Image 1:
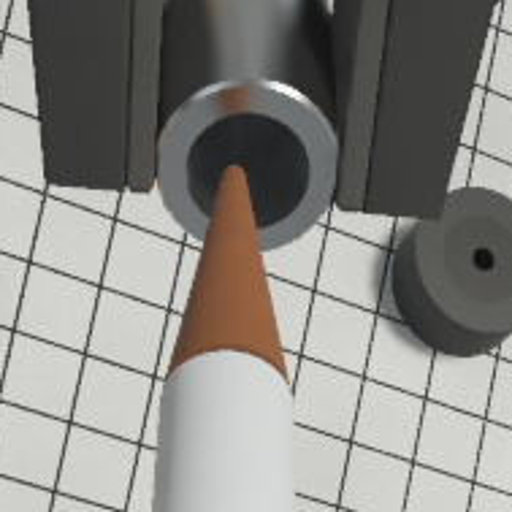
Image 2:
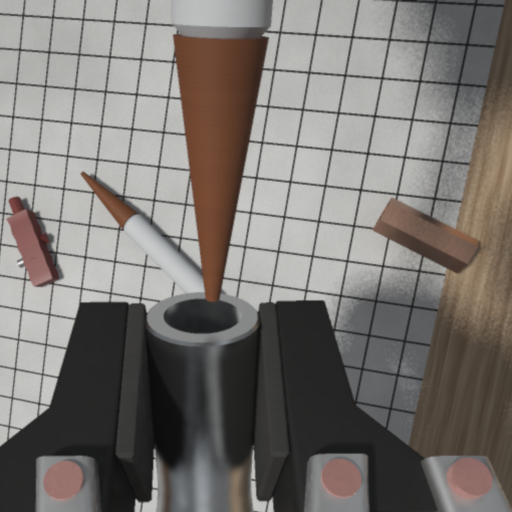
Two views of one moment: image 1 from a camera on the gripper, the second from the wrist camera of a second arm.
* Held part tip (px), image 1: (233, 176)
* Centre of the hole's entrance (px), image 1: (247, 174)
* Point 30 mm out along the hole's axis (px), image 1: (251, 404)
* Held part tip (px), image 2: (212, 298)
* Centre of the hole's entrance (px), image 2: (202, 315)
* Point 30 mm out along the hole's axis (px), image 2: (199, 79)
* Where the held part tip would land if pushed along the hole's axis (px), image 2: (212, 321)
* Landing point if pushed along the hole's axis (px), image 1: (233, 151)

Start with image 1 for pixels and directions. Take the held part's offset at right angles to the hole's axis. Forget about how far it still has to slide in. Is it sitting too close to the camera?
Yes

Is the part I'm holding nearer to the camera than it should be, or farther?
It's nearer than it should be.

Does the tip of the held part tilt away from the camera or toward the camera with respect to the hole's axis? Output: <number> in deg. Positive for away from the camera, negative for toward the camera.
+4

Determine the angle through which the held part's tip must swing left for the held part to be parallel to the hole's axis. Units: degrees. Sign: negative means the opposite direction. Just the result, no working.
+1

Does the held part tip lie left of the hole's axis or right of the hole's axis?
Left

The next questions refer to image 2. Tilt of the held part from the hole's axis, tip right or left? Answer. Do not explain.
Left

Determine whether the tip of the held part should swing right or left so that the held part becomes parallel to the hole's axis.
Right
